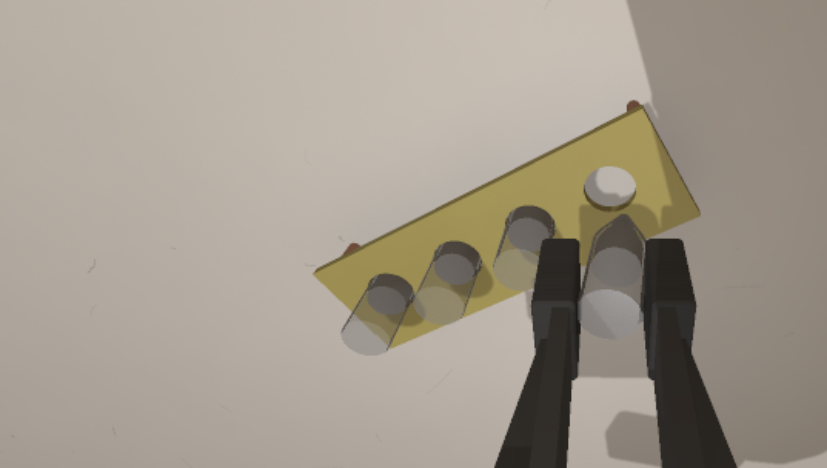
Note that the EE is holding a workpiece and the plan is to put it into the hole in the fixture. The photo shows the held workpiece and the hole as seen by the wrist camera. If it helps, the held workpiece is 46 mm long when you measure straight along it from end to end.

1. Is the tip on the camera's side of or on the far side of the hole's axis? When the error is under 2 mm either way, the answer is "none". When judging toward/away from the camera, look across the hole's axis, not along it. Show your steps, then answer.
Tip at (624, 219), hole at (609, 189)
Gap along the axis ≈ 11.7 mm
Pushed straight in, it lands at (623, 200)
Its miss has a component of 10.9 px away from the camera
Scale that way ≈ 2.48 px/mm
Offset = 10.9 / 2.48 = 4.4 mm
Final answer: far side
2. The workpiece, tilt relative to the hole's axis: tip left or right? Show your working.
Tip at (624, 219)
30 mm back along its center line: (614, 276)
If it were straight, that would be at (624, 277)
The difference has a component of 10.0 px left
At about 3.54 px/mm, that's 10.0 / 3.54 = 2.8 mm
Its tail end leans asin(2.8 / 30) = 5° that way, so its tip points right
Final answer: right
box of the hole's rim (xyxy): [583, 166, 636, 211]
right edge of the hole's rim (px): (636, 189)
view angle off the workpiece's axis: 33°
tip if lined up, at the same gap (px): (609, 207)
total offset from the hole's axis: 6.5 mm
